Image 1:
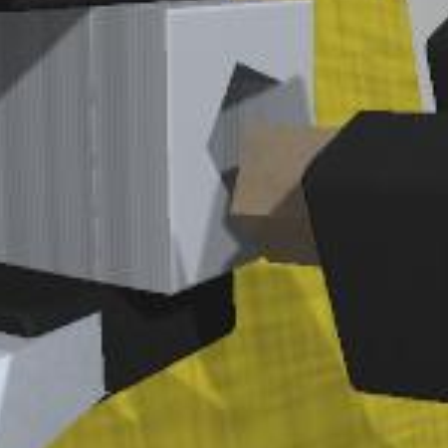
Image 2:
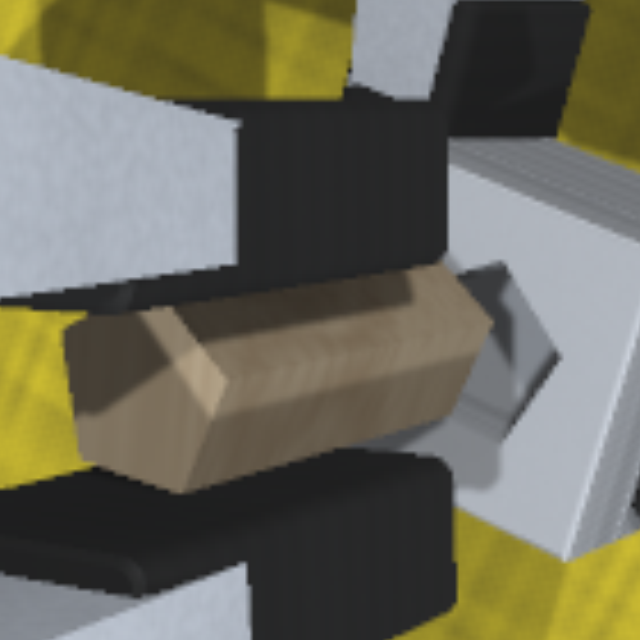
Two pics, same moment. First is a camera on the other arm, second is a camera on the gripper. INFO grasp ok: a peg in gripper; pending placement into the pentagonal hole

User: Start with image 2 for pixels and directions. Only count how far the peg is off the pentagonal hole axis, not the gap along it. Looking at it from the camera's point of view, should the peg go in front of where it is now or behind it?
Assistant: front
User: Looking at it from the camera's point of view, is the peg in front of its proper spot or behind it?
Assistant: behind
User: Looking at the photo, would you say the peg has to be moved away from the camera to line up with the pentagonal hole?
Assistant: No
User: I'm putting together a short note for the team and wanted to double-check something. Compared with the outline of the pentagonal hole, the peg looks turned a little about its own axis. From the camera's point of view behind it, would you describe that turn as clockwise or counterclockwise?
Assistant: Counterclockwise
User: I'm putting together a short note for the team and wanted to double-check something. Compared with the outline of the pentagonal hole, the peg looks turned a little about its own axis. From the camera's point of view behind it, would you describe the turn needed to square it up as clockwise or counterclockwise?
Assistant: Clockwise
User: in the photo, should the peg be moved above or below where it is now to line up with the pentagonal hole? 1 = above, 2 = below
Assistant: 2
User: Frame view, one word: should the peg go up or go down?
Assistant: down
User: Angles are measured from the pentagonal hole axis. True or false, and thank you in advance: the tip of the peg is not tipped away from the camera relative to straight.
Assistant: False
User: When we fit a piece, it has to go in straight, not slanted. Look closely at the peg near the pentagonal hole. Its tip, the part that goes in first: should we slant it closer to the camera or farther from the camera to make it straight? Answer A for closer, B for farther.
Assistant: A
